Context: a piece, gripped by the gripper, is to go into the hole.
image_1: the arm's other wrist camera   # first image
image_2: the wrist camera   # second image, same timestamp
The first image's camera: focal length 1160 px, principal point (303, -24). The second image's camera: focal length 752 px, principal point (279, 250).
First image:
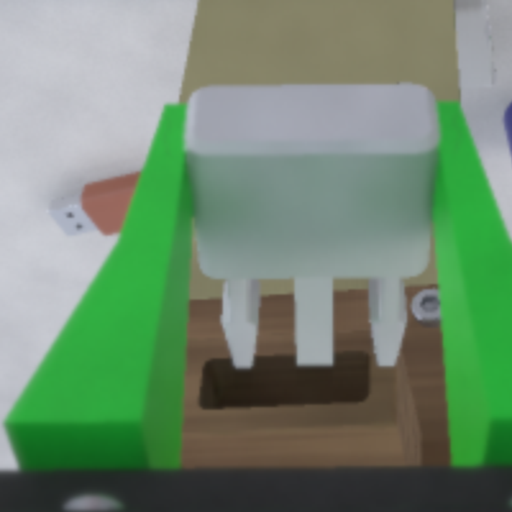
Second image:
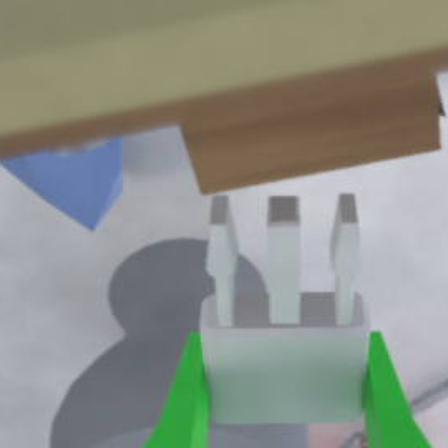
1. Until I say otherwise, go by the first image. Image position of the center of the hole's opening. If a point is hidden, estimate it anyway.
(284, 379)

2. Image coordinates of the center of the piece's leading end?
(314, 342)

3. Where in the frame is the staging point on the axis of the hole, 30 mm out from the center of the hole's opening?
(236, 244)

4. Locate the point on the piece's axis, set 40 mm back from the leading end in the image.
(312, 134)

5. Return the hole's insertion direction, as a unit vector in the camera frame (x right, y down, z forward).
[0.18, 0.76, 0.62]

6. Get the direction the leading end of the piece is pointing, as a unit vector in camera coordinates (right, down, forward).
[0.01, 0.77, 0.64]

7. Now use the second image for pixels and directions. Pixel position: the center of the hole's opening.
(314, 143)

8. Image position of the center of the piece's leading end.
(283, 208)

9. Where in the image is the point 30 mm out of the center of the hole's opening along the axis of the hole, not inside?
(343, 300)

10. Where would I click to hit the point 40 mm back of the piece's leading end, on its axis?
(285, 390)

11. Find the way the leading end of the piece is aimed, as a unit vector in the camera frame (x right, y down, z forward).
[-0.01, -0.77, -0.64]

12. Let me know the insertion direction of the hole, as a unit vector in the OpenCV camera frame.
[-0.18, -0.75, -0.64]

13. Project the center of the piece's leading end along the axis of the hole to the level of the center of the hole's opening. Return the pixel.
(271, 154)

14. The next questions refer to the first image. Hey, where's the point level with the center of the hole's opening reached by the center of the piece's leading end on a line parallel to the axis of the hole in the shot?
(326, 381)

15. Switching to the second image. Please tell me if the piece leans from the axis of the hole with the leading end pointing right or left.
Right

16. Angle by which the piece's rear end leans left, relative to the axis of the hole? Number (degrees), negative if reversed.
10

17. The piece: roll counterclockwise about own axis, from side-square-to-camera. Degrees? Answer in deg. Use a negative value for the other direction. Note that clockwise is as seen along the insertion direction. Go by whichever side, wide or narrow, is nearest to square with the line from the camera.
0

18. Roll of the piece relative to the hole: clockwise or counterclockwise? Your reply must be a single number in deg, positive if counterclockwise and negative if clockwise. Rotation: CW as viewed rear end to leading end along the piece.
3

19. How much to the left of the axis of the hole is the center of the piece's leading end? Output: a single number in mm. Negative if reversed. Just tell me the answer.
6.0

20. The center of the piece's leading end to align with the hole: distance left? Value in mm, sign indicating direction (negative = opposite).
-6.0

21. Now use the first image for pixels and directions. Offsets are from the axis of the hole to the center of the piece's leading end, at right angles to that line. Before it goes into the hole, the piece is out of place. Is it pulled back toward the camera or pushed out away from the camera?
Pulled back

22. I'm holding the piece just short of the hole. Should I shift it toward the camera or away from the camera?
I should shift it away from the camera.
